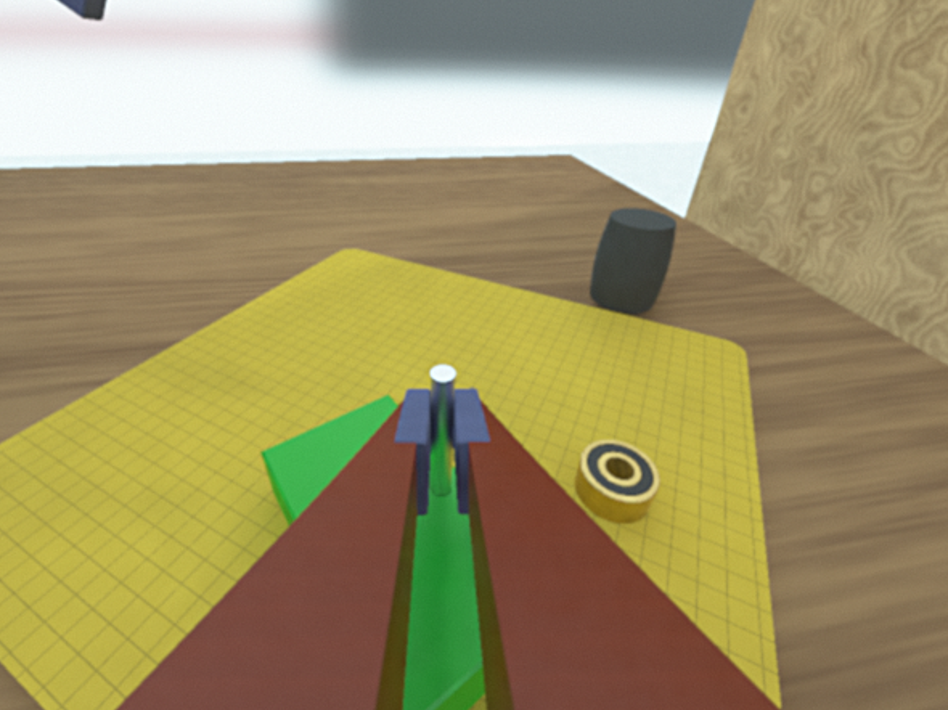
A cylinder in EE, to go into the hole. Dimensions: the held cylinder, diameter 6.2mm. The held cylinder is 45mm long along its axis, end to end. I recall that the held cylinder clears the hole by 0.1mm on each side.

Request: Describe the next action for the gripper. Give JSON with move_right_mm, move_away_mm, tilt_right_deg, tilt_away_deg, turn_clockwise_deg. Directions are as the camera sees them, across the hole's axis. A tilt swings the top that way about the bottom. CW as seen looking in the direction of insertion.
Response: {"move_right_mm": 0.0, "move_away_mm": 0.1, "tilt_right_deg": 0, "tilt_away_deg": 0, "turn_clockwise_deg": 0}
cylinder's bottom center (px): (441, 487)
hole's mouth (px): (441, 487)
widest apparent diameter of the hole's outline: 21 px
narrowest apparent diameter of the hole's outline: 18 px
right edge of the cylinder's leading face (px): (451, 487)
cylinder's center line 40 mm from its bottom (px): (442, 388)
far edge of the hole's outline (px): (441, 478)
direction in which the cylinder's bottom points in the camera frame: [-0.02, 0.83, 0.55]
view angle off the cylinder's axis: 36°
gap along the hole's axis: 0 mm
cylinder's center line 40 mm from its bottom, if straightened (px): (442, 388)
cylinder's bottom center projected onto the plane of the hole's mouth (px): (441, 487)
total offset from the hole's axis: 0 mm
